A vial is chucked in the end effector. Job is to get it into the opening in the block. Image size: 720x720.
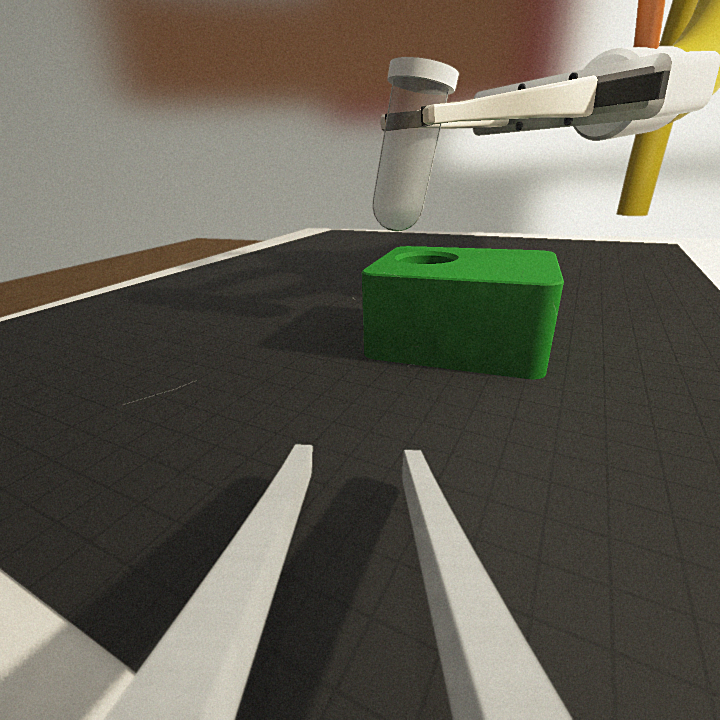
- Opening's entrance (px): [426, 257]
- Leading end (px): [392, 230]
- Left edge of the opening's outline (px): [398, 257]
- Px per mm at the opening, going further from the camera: 0.4
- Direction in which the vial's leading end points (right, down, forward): [-0.17, 0.90, 0.41]
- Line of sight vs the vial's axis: 85°
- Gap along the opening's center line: 11.6 mm
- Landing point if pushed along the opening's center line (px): [392, 252]
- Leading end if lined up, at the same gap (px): [427, 234]

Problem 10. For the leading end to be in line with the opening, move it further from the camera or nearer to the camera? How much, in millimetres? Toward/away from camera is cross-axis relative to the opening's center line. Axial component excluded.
Can't tell exactly from this view: probably between 16.0 mm nearer and 5.0 mm nearer. A closer look or another angle would help.

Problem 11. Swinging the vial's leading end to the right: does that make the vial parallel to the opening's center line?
Yes

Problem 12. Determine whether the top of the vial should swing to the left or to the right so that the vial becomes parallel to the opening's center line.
Left

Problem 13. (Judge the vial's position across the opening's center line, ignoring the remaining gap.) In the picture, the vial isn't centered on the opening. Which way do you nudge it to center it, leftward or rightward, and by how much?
Rightward, 18.1 mm
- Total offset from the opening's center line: 23.2 mm
